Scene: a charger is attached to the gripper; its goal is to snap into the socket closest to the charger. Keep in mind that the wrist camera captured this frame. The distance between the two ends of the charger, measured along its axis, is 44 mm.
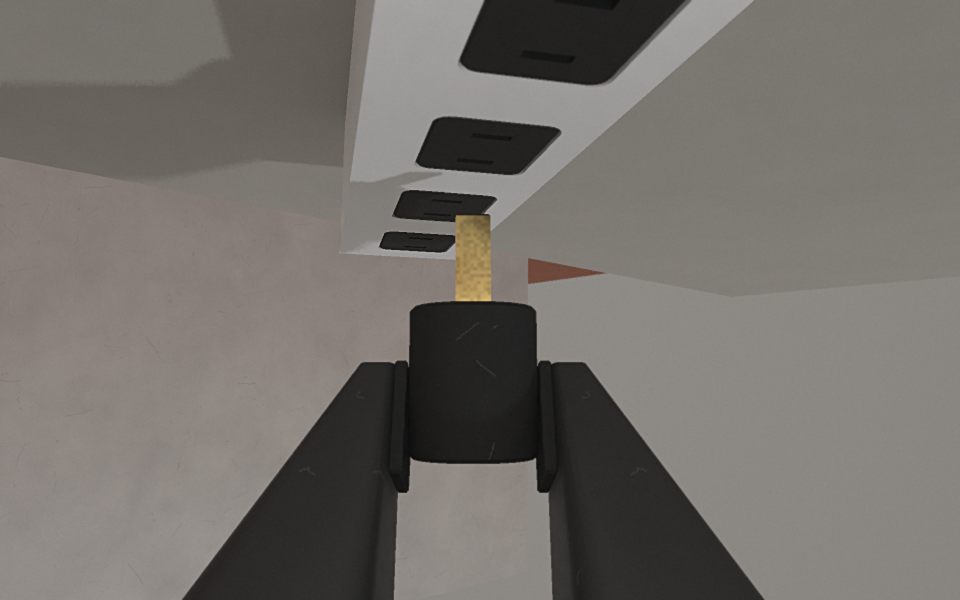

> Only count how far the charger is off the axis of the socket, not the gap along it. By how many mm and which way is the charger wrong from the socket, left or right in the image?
1.6 mm left
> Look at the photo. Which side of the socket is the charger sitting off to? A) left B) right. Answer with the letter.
A
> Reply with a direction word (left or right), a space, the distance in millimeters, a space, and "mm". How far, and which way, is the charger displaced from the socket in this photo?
left 1.6 mm
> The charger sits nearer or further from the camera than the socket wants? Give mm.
Further, 11.6 mm.
